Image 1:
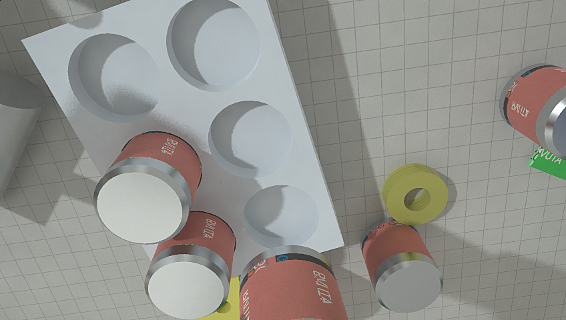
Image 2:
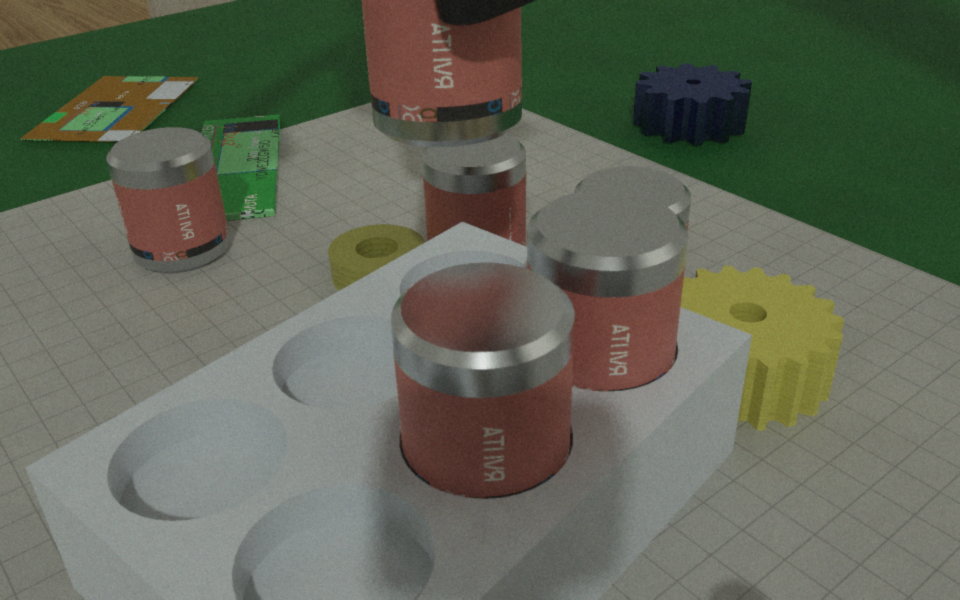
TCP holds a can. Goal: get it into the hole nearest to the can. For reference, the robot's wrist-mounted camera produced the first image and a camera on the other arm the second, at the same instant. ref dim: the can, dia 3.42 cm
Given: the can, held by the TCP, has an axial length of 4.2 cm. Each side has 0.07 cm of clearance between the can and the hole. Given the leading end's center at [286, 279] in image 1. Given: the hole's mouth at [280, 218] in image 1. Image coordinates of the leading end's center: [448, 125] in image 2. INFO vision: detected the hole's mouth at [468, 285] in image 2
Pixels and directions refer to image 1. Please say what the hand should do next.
Tilt the can's rear end 4° to the left and 2° toward the viewer, pivoting on its leading end. Move the can 1 mm to the left and 3 mm away from the viewer. Then push it straight in.
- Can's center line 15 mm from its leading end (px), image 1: [291, 311]
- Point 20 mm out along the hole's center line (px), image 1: [282, 245]
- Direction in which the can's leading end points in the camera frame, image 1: [-0.11, -0.46, 0.88]
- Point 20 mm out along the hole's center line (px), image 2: [465, 216]
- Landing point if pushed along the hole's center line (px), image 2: [455, 287]
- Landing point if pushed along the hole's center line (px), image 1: [282, 212]
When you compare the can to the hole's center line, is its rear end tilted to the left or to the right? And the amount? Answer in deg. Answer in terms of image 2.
0°
